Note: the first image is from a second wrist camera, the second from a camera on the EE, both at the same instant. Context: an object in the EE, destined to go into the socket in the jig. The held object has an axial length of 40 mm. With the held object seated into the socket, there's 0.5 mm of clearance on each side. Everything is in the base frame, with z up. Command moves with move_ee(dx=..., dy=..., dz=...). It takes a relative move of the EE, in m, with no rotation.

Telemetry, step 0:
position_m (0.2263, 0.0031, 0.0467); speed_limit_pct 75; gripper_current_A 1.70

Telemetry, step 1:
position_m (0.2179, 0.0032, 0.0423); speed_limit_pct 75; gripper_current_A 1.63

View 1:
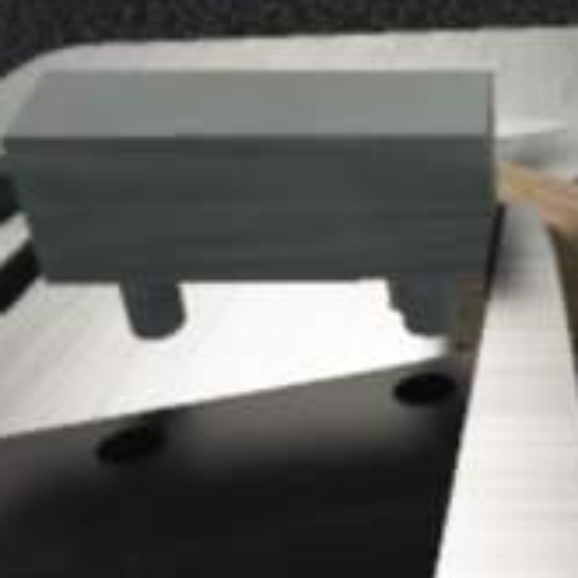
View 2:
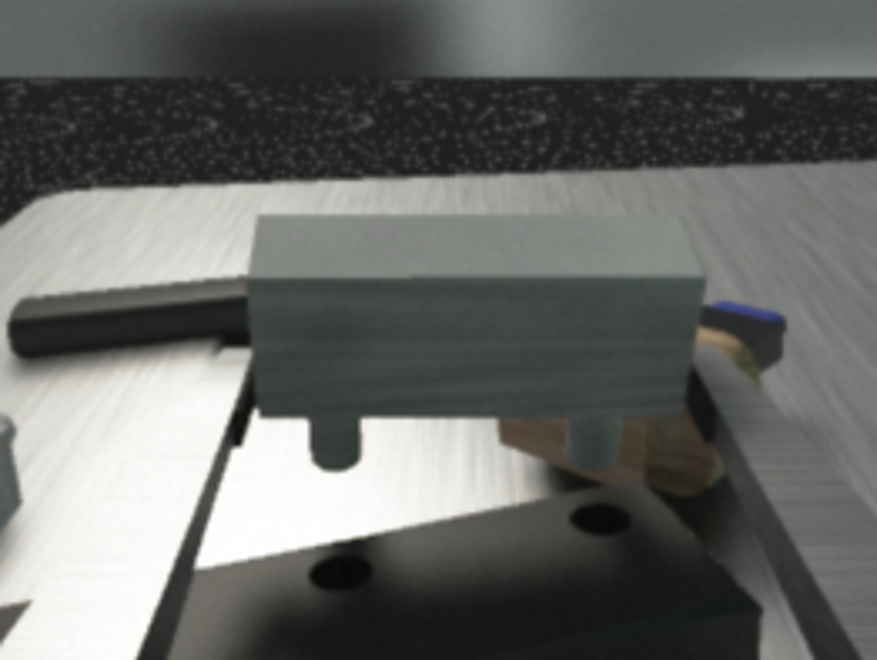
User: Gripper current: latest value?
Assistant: 1.63 A
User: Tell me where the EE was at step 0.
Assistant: (0.2263, 0.0031, 0.0467)
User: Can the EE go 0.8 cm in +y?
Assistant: move_ee(dx=0.0000, dy=0.0080, dz=0.0000)
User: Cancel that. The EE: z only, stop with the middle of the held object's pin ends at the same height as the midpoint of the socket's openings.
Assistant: move_ee(dx=0.0000, dy=0.0000, dz=-0.0063)
